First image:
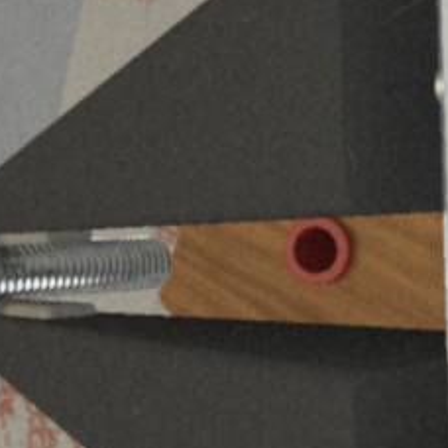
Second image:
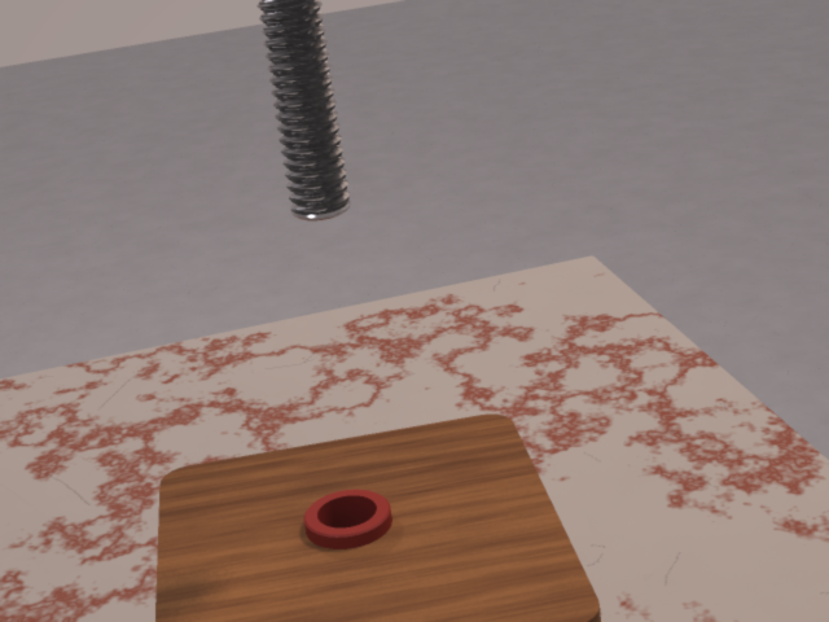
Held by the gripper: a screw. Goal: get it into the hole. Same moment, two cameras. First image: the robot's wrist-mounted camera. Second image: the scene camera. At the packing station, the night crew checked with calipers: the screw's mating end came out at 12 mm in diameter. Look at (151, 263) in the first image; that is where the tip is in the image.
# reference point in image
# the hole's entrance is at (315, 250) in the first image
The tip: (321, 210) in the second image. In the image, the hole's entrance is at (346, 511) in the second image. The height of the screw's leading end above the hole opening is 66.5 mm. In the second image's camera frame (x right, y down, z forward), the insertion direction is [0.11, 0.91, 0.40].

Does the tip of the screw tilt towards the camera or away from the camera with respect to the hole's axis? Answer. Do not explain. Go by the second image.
Away

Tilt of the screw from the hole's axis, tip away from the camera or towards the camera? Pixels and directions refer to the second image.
Away

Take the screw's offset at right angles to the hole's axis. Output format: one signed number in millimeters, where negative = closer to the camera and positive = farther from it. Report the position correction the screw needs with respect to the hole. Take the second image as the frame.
-2

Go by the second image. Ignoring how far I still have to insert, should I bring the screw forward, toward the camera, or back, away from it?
I should bring it forward.
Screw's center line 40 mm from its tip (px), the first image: (32, 269)
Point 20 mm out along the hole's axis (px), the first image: (276, 253)
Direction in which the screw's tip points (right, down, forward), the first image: [0.70, -0.04, 0.72]
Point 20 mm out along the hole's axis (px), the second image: (334, 428)
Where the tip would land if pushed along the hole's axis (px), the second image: (364, 503)
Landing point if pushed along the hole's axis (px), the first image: (299, 250)

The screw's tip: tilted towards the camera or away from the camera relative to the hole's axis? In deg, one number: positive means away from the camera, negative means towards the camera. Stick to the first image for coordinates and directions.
1.1
